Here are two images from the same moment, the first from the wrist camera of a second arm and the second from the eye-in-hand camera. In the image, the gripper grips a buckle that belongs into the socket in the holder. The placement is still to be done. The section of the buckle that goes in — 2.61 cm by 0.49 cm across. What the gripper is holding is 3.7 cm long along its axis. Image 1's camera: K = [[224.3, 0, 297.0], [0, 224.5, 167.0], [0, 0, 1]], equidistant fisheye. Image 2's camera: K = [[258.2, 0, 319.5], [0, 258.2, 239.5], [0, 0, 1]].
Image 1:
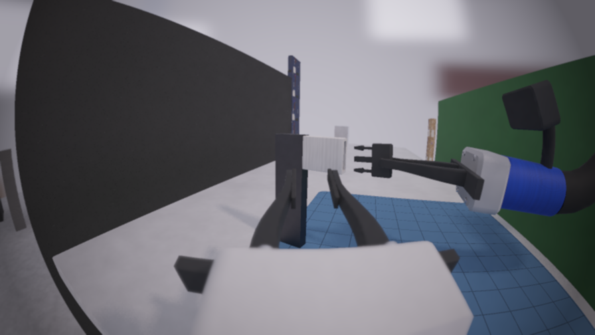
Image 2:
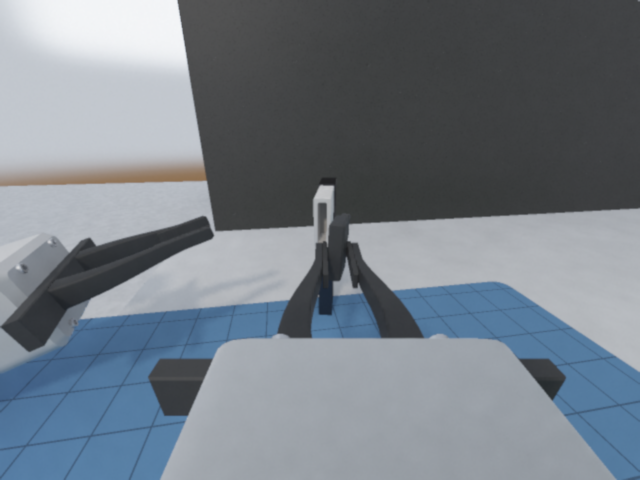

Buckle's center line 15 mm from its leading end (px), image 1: [369, 159]

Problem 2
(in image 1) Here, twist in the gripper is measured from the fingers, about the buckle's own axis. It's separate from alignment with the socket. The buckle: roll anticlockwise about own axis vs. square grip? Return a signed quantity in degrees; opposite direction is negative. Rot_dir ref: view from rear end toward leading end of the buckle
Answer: -3
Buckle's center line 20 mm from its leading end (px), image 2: [340, 243]

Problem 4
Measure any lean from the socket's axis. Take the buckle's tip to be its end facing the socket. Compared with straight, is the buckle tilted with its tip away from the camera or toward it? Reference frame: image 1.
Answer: It's tilted with its tip away from the camera.

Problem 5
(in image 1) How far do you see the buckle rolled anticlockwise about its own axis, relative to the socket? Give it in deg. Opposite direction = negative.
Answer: -2

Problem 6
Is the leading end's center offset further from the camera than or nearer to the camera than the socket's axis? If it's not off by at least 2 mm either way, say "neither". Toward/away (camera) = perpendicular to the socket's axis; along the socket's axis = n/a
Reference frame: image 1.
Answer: Further

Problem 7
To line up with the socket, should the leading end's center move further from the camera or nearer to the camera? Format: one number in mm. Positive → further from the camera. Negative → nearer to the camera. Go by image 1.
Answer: -14.9
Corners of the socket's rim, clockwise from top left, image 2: [317, 202], [327, 202], [326, 243], [317, 243]
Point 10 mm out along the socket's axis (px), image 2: [320, 229]
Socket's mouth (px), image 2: [322, 223]
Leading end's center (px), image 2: [345, 232]
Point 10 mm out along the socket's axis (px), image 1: [355, 157]
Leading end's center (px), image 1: [354, 158]
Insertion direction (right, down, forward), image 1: [-0.84, -0.12, 0.52]

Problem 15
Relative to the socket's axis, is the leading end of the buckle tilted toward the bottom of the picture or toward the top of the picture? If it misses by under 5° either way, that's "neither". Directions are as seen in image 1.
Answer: neither
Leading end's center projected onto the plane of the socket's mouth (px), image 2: [345, 229]
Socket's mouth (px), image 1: [344, 156]
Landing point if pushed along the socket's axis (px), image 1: [349, 158]

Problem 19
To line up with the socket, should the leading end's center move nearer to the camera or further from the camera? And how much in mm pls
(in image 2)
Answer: Nearer, 2.1 mm

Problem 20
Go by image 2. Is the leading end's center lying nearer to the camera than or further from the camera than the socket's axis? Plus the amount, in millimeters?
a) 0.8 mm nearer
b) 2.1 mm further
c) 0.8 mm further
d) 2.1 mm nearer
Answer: b
